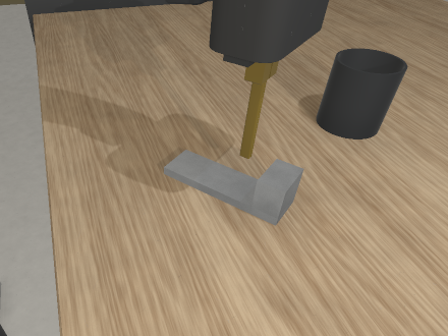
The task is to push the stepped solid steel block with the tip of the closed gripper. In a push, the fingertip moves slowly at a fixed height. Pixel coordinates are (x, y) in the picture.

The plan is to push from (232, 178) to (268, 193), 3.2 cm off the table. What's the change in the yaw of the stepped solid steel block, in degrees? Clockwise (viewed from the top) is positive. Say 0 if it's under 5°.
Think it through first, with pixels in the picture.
In the picture, it goes mostly right.
The center of mass is at (246, 185). Projected to the push's height, it's at (249, 170).
The push's line passes below the center of mass.
Pushing right, below the center of mass, turns it counterclockwise.
Answer: -12
